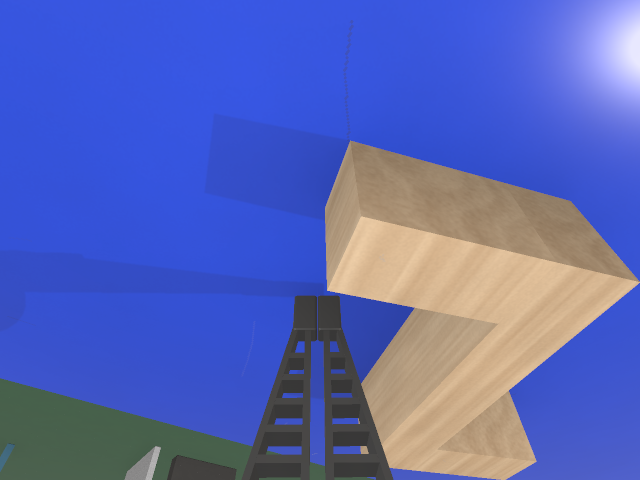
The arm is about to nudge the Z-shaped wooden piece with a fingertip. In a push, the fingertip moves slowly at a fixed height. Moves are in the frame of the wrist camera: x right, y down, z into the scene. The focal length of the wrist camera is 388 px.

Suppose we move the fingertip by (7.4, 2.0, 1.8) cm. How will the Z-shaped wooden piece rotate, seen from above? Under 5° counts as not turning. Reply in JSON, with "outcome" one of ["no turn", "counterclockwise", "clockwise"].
{"outcome": "no turn"}

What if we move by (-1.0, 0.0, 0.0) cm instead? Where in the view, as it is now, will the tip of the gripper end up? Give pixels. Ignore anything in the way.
(290, 301)
